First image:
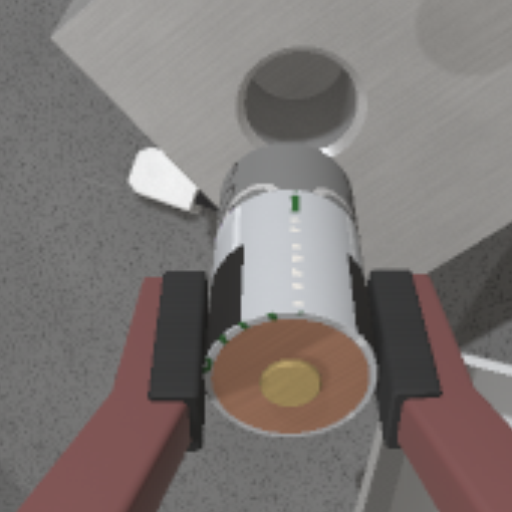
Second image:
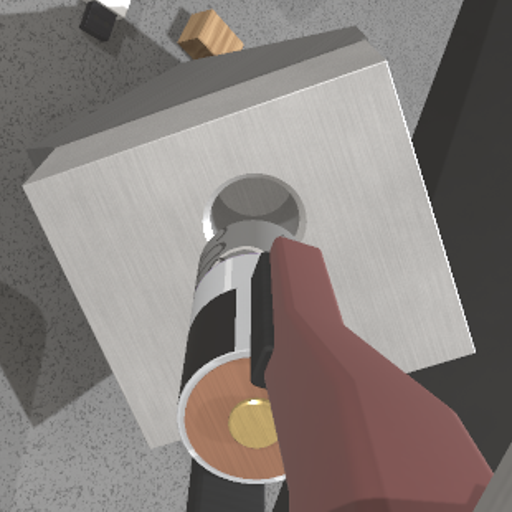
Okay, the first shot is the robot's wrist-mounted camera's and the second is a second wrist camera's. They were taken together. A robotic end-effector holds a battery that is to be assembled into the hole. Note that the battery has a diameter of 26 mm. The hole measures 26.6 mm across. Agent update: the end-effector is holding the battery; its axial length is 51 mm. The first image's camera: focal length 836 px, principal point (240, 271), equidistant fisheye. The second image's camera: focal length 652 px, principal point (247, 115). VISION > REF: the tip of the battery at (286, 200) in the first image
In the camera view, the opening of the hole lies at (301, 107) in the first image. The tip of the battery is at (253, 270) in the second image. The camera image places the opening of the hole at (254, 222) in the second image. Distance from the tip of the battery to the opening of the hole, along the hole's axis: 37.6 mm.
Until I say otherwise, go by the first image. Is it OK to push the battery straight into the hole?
Not yet. Shift the battery 5.1 mm right and 1.8 mm closer to the camera. Then guide it straight in.
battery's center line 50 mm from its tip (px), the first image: (290, 380)
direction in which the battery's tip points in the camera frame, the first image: [0.03, -0.60, 0.80]
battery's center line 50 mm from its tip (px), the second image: (256, 420)
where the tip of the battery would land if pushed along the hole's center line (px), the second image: (252, 205)
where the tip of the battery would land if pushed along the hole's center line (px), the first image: (280, 116)
